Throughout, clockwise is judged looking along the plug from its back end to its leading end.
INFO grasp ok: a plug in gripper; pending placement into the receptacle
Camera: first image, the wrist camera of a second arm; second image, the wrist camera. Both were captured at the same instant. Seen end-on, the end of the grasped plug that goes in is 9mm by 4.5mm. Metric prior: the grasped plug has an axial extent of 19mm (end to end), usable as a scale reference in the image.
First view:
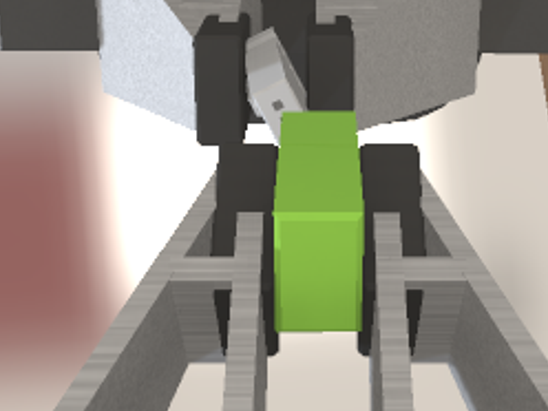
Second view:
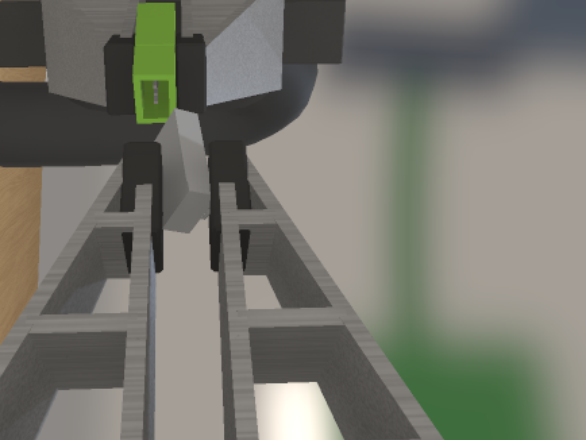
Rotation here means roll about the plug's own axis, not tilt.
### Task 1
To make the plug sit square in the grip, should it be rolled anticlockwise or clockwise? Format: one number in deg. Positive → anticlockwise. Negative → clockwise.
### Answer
+26
